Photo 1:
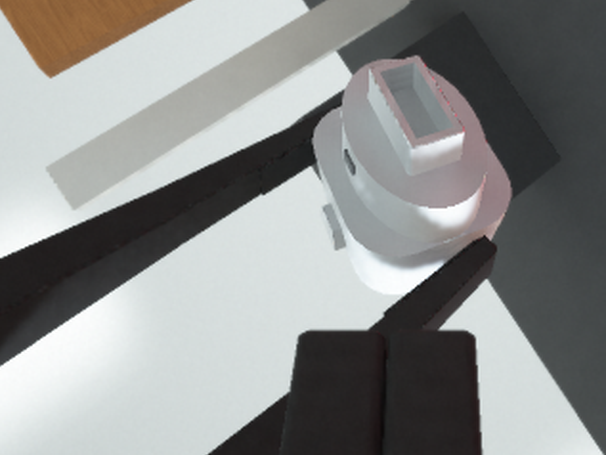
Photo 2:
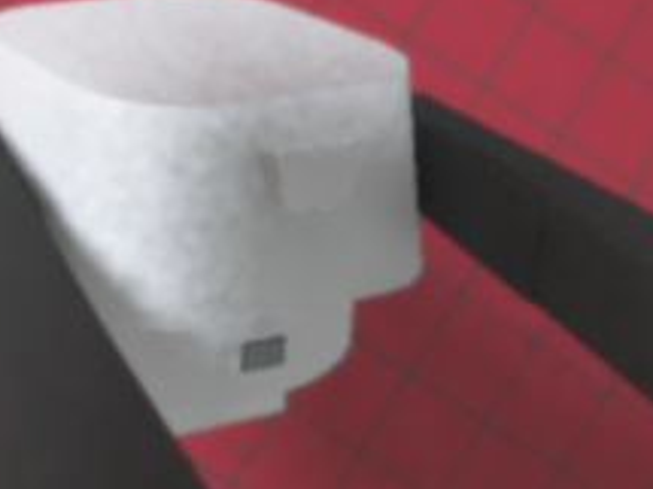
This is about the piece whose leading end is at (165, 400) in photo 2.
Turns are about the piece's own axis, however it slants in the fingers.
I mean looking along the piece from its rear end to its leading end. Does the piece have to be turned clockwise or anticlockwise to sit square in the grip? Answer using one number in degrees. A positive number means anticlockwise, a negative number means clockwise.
-17
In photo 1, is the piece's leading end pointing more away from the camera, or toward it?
Toward
